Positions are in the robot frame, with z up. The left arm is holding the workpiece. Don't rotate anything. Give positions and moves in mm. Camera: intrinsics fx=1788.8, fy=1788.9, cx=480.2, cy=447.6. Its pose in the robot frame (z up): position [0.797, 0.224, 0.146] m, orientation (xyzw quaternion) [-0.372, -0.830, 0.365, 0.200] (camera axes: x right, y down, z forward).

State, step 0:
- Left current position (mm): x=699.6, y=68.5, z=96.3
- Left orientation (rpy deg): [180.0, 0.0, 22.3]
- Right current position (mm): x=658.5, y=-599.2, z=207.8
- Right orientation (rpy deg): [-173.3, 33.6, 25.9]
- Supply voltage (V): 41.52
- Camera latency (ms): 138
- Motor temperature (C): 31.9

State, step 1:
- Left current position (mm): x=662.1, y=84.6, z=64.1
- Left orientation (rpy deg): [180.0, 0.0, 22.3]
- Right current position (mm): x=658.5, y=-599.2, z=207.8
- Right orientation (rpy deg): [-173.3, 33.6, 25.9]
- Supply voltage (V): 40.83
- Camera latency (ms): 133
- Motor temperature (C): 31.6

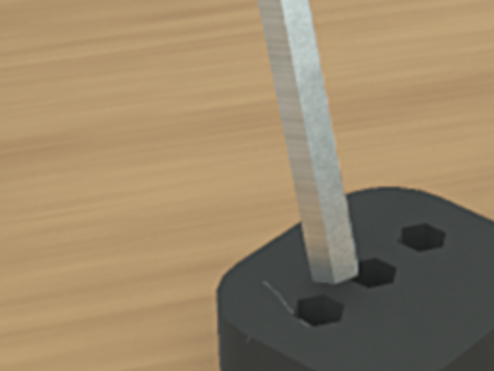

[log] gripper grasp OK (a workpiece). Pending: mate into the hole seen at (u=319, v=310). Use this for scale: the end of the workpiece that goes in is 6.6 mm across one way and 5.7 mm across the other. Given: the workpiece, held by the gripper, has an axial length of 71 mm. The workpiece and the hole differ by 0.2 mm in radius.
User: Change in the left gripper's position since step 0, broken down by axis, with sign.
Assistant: x=-37.5, y=16.1, z=-32.2

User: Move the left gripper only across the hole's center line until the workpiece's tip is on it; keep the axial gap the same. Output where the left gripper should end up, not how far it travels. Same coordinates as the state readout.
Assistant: x=666.6, y=85.9, z=64.1

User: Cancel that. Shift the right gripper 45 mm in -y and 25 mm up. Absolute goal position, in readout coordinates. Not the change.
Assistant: x=658.5, y=-644.2, z=232.8
